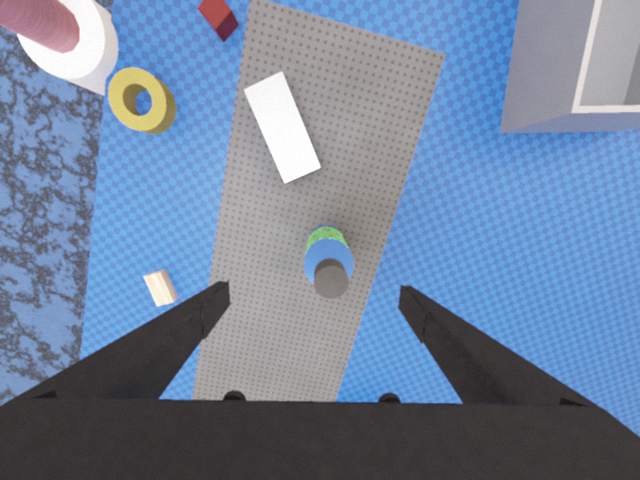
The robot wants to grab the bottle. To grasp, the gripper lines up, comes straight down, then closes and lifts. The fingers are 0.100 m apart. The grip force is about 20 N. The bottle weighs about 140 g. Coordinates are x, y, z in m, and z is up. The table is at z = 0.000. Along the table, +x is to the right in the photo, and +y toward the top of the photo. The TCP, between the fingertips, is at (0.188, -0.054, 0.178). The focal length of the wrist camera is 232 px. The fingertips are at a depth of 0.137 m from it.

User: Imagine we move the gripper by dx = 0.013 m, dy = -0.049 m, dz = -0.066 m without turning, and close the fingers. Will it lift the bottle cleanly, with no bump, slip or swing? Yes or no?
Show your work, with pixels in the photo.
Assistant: Open fingertips: (275, 308) and (384, 310)
Their height above the table: 0.112 m
Way in: clear.
Between the pads: nothing. They close 0.014 m to the side of it.
Answer: No

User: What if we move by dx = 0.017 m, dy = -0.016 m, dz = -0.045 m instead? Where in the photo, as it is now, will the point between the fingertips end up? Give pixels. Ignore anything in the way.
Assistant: (337, 286)

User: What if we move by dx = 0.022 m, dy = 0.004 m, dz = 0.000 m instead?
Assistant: (353, 288)
